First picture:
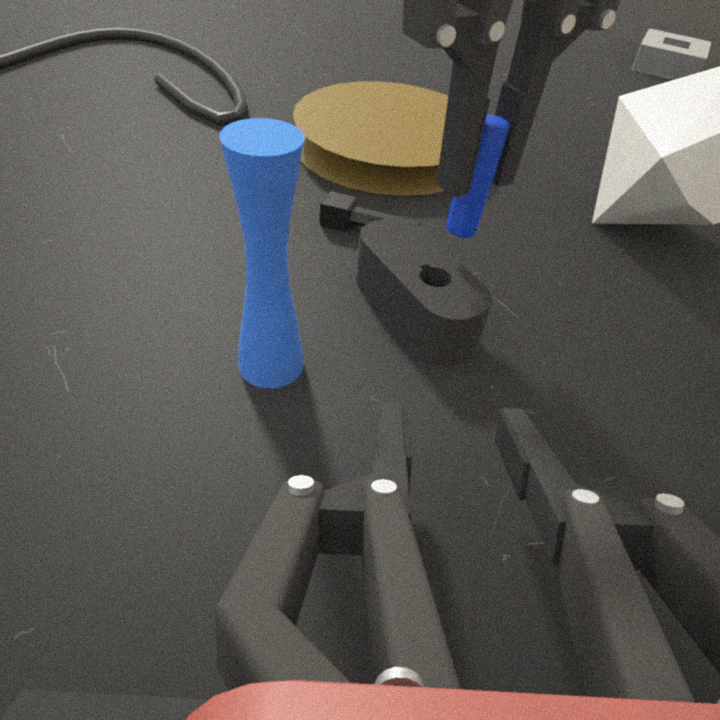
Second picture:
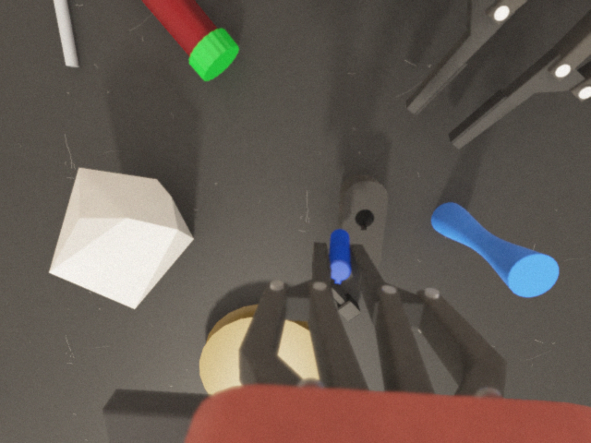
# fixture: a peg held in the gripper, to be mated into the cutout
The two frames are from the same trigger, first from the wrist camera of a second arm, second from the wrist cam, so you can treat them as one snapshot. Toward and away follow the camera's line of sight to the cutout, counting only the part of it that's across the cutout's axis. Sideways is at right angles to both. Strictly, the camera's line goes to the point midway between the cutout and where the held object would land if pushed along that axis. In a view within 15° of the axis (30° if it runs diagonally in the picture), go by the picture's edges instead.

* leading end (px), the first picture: [460, 231]
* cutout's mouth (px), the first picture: [435, 276]
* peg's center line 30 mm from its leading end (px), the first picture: [486, 143]
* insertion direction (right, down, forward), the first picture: [-0.08, 0.70, 0.71]
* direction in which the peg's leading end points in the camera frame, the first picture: [-0.16, 0.77, 0.62]
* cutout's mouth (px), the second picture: [364, 218]
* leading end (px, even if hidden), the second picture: [339, 237]
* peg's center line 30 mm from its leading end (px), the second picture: [339, 263]
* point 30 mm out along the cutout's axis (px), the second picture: [377, 237]
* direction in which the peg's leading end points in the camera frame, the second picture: [0.16, -0.35, 0.92]
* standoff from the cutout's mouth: 8.5 mm
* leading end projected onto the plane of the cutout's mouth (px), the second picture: [338, 231]
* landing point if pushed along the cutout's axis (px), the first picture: [455, 252]

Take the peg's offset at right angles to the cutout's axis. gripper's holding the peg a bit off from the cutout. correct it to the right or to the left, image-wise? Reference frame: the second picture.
to the right

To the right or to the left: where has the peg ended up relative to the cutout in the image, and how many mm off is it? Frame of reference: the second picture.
To the left, 16.9 mm

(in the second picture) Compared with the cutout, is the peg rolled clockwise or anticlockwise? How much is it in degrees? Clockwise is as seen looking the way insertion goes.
clockwise, 1 deg

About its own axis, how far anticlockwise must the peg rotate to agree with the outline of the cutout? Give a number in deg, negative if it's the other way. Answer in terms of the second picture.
1

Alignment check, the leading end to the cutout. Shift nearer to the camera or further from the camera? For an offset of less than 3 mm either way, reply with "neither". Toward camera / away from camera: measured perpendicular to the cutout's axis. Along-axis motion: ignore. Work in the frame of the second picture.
neither

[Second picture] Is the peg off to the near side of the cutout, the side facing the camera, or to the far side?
far

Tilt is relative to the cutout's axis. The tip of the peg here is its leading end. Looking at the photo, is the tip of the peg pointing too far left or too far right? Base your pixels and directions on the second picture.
It's pointing too far right.

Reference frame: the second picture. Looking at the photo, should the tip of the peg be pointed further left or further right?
It should be pointed further left.
